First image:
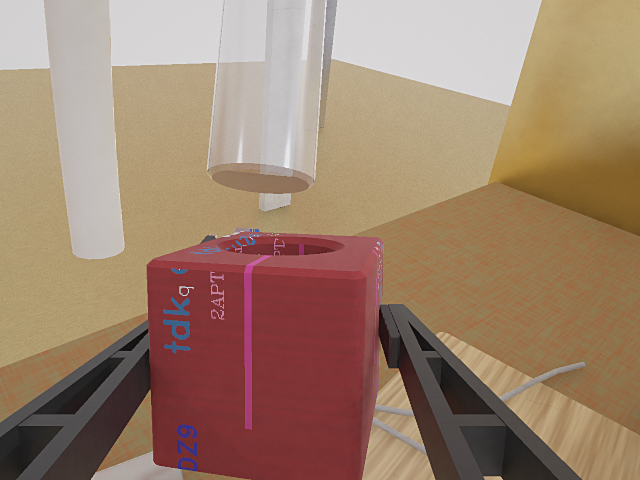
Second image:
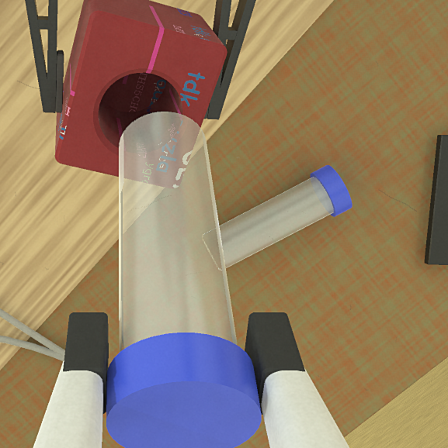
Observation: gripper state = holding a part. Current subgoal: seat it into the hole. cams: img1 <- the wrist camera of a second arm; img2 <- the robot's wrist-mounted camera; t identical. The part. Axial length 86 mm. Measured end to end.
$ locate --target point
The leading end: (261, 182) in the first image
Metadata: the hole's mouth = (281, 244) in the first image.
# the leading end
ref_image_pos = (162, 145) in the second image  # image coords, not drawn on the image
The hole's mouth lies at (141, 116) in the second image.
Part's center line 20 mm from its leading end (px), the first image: (267, 99)
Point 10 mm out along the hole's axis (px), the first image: (281, 200)
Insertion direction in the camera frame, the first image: [-0.02, 0.99, 0.14]
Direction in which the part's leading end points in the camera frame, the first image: [-0.06, 0.99, -0.12]
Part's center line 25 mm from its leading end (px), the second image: (166, 206)
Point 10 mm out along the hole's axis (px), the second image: (144, 128)
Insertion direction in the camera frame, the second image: [-0.08, -0.50, 0.86]
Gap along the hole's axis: 13.8 mm
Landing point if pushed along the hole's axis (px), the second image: (156, 127)
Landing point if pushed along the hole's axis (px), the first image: (261, 242)
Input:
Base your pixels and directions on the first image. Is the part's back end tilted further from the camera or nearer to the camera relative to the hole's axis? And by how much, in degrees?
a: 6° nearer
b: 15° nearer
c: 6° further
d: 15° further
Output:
d
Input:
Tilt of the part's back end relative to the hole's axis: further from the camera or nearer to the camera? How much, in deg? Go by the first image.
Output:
15° further
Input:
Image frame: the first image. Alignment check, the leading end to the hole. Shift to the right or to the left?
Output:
Right
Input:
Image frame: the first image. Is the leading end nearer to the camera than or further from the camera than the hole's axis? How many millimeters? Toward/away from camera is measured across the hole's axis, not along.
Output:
4.0 mm further
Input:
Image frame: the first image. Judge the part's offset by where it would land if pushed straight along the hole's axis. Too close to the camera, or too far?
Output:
Too far.
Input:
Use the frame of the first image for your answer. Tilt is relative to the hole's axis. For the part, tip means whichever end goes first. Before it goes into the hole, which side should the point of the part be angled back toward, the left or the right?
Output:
It should be angled back toward the right.
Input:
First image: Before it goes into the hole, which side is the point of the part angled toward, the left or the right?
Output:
It's angled toward the left.
